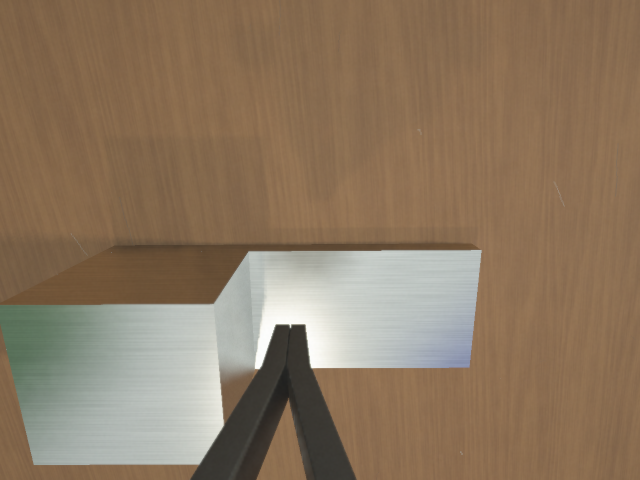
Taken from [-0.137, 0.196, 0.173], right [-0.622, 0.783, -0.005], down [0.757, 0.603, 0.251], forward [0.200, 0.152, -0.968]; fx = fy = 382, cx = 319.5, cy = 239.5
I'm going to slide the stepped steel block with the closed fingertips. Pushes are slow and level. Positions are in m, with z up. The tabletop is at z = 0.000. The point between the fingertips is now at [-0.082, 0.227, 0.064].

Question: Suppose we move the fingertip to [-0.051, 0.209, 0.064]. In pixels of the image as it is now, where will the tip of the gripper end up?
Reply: [191, 377]

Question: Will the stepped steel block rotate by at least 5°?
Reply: No
